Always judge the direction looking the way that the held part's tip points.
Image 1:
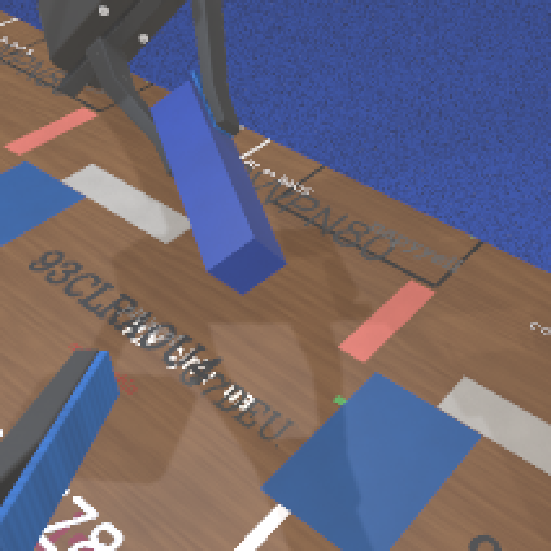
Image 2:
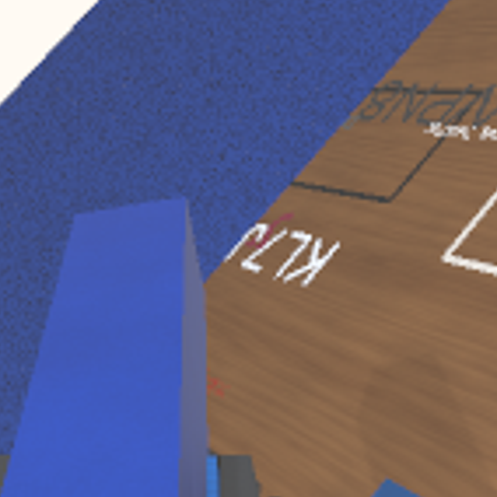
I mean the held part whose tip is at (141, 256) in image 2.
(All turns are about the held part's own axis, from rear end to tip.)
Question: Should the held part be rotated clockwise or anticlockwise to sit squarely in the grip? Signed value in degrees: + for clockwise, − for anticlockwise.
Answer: 10
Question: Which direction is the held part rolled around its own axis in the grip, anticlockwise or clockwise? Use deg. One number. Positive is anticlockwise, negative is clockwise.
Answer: 10
